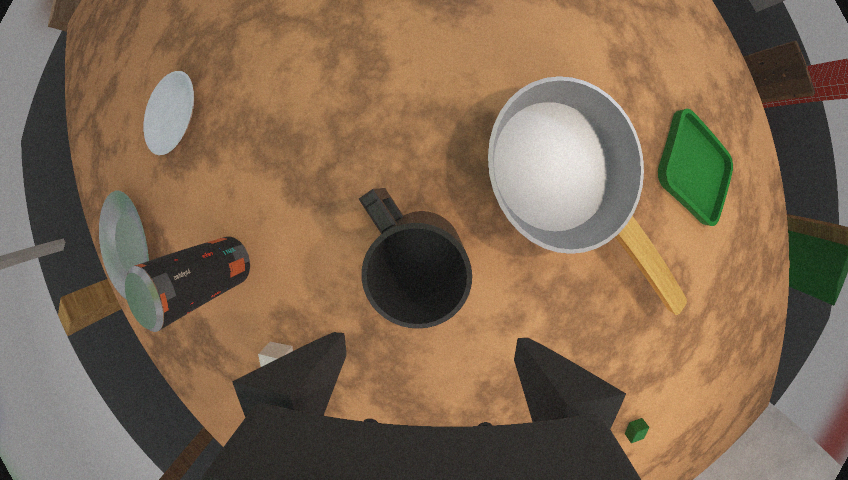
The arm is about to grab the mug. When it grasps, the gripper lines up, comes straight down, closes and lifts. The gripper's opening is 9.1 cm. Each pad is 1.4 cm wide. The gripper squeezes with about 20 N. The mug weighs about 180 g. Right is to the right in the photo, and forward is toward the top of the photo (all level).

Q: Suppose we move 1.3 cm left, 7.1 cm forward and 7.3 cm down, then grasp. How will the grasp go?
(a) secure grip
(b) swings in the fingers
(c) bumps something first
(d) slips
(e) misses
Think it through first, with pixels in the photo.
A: Open fingertips: (351, 202) and (479, 204)
Their height above the table: 5.3 cm
Way in: clear.
The fingers overlap it by 1.7 cm from their tips.
Width at the pads: 1.7 cm
Once gripped, the pads press on it head-on.
Weight: about 180 g
Center of mass: (415, 253), 4.9 cm horizontally from the middle of where it's gripped
The pads can hold that.
Answer: a

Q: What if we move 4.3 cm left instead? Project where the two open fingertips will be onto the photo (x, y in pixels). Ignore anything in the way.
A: (275, 336) and (434, 350)

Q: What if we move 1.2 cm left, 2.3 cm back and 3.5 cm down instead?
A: (346, 345) and (481, 351)

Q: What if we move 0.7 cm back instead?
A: (346, 354) and (514, 358)

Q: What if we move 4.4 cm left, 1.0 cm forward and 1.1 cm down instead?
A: (281, 312) and (434, 324)

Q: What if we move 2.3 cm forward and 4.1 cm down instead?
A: (360, 279) and (503, 283)

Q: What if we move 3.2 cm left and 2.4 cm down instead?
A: (308, 320) and (453, 329)

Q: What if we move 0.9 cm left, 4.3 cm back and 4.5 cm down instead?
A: (356, 361) and (480, 366)

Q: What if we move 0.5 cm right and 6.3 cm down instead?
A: (376, 301) and (501, 304)
